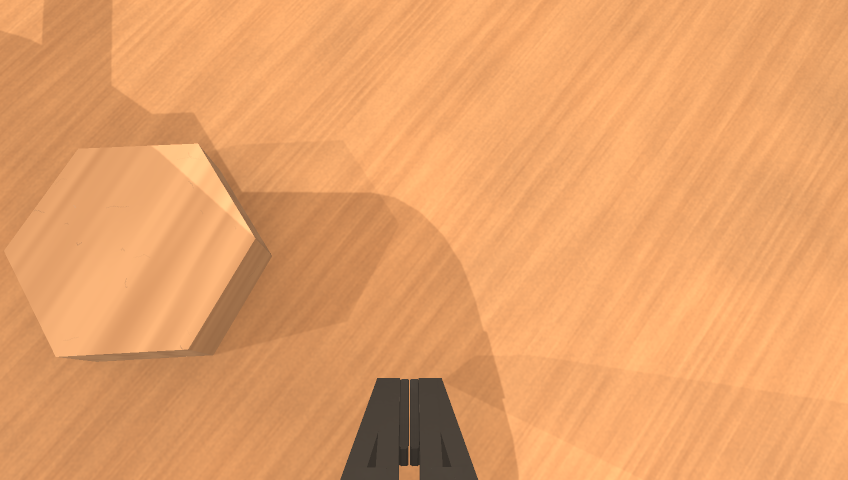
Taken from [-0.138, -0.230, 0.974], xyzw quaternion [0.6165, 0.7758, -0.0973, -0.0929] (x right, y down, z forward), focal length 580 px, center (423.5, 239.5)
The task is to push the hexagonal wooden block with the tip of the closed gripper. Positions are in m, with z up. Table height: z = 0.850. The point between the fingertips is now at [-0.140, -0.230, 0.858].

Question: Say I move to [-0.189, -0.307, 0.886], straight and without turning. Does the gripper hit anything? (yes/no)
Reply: no
